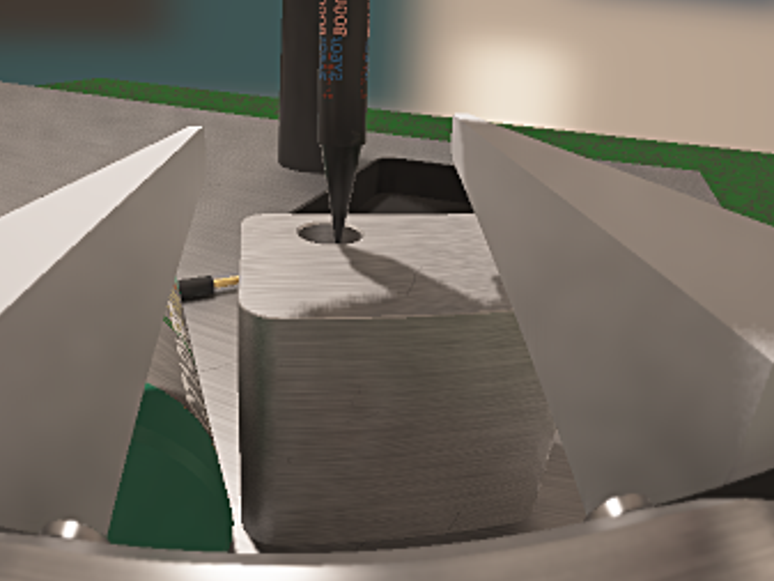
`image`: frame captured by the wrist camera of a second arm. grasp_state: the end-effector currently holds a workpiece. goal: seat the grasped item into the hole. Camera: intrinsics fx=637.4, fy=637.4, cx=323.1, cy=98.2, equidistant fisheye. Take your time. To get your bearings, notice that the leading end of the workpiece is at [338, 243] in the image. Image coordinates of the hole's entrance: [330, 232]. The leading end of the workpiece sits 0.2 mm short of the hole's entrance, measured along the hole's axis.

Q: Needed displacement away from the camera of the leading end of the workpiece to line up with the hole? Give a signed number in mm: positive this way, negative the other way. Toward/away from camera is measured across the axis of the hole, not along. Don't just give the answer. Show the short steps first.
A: Lower end at [338, 243], hole at [330, 232]
Gap along the axis ≈ 0.2 mm
Pushed straight in, it lands at [338, 243]
Its miss has a component of 10.9 px closer to the camera
Scale that way ≈ 1.3 px/mm
Offset = 10.9 / 1.3 = 8.4 mm
Final answer: 8.4
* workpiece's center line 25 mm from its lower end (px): [341, 149]
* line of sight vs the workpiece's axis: 72°
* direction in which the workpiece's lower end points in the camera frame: [-0.03, 1.00, 0.09]
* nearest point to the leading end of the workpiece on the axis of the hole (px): [330, 231]
